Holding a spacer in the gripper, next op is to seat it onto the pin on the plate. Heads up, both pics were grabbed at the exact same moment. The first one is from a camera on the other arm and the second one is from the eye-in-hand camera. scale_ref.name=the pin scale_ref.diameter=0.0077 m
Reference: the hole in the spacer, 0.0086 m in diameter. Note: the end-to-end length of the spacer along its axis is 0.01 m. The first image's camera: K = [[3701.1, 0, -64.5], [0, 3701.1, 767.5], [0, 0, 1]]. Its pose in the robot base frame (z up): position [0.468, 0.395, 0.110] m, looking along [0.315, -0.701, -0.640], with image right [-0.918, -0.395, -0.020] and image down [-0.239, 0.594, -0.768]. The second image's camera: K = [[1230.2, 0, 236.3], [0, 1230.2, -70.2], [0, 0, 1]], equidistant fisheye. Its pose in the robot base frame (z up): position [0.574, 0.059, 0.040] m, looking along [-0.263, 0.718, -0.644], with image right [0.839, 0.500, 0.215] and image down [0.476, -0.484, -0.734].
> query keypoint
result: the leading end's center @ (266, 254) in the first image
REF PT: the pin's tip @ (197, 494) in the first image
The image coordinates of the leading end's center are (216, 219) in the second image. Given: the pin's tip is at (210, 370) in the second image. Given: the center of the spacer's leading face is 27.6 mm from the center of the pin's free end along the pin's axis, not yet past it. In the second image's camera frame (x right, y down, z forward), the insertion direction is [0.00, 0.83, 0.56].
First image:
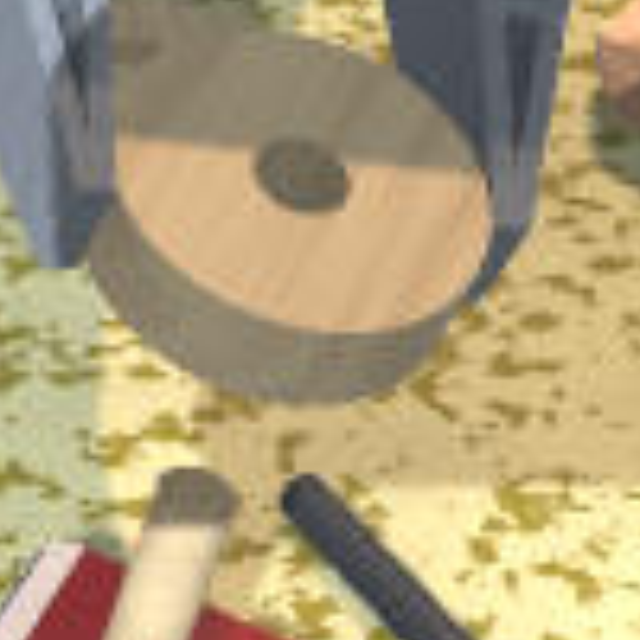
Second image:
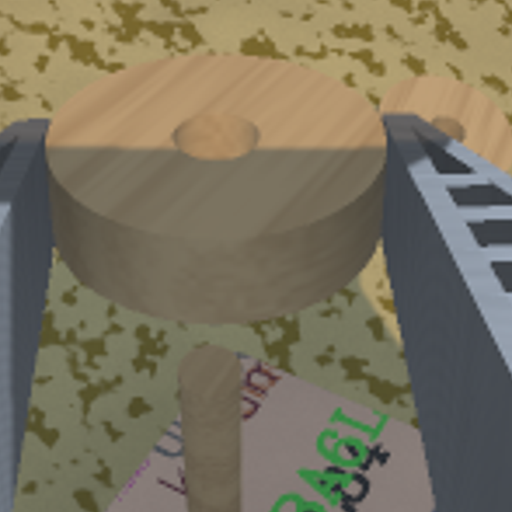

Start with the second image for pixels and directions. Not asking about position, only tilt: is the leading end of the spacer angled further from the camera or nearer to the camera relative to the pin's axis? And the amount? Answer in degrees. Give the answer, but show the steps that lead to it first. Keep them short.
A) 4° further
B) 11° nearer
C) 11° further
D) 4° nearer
Leading end at (216, 219)
10 mm back along its center line: (216, 137)
If it were straight, that would be at (215, 149)
The difference has a component of 13.4 px further from the camera
At about 7.05 px/mm, that's 13.4 / 7.05 = 1.9 mm
Its tail end leans asin(1.9 / 10) = 11° that way, so its leading end points nearer to the camera
=> B

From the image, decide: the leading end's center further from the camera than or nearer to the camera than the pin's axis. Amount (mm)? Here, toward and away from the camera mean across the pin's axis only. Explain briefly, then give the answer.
The second image: leading end at (216, 219), pin at (210, 370)
The first image: leading end at (266, 254), pin at (197, 494)
Let g be the gap along the axis, d the offset away from the second image's camera, and s the offset to the right in the second image
s ≈ 1.2 mm
In the second image it looks 15.6 mm out along the axis: 0.58 g + 0.81 d - 0.01 s = 15.6
In the first image it looks 21.5 mm out along the axis: 0.78 g - 0.58 d - 0.25 s = 21.5
Solving: g = 27.6 mm, d = -0.5 mm
=> 0.5 mm nearer

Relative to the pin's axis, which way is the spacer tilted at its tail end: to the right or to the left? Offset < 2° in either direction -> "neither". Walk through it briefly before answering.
Leading end at (216, 219)
10 mm back along its center line: (216, 137)
If it were straight, that would be at (215, 149)
The difference has a component of 1.0 px to the right
At about 10.23 px/mm, that's 1.0 / 10.23 = 0.1 mm
Its tail end leans asin(0.1 / 10) = 1° that way, so its leading end points to the left
=> neither
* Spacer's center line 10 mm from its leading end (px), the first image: (301, 178)
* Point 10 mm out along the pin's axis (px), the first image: (226, 412)
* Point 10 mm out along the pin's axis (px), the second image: (208, 319)
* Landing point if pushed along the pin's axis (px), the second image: (220, 374)
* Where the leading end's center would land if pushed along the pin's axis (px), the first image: (184, 489)

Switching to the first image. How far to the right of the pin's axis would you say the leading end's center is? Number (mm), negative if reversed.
-1.3

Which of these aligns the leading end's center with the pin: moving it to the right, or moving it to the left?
Right
